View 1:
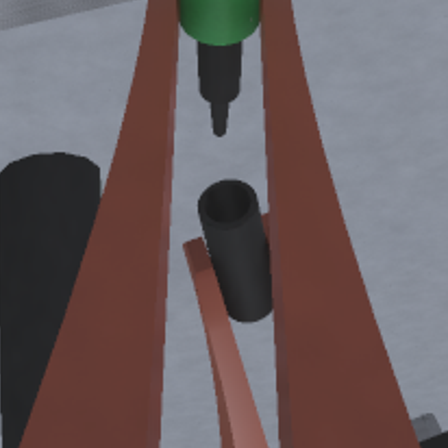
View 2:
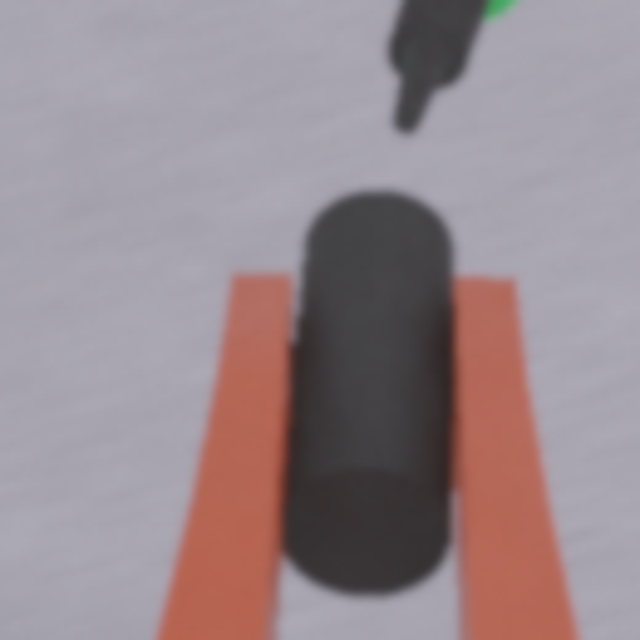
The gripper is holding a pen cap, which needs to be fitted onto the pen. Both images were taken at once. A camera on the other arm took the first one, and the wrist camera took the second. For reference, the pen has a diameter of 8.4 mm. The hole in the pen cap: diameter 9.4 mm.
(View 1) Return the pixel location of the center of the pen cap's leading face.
(227, 203)
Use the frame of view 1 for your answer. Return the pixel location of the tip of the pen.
(219, 131)
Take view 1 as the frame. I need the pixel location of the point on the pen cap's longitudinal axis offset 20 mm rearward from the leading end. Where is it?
(240, 261)
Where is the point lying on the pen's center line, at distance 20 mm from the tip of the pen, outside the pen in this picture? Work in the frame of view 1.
(219, 201)
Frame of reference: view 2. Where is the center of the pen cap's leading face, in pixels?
(379, 249)
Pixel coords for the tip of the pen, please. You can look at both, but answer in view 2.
(405, 123)
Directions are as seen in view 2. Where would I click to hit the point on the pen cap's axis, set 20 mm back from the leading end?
(371, 411)
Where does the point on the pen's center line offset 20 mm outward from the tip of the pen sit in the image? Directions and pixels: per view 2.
(362, 257)
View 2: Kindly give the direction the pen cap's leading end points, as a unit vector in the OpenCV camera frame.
[0.04, -0.56, 0.83]
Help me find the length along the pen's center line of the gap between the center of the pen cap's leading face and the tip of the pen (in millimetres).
19.8 mm
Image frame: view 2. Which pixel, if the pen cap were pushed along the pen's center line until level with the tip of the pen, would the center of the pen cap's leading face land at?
(421, 115)
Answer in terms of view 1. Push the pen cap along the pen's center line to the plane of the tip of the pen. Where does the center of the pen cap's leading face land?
(227, 133)
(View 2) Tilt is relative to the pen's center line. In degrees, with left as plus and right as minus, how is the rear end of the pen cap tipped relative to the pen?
-9°
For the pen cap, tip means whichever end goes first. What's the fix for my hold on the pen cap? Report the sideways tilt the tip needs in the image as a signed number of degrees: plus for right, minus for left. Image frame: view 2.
9°
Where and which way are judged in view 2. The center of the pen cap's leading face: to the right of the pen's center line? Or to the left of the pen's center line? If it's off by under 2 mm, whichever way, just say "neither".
neither
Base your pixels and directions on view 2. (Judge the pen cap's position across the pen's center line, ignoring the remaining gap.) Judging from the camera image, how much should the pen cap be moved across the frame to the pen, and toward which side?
1.1 mm toward the left
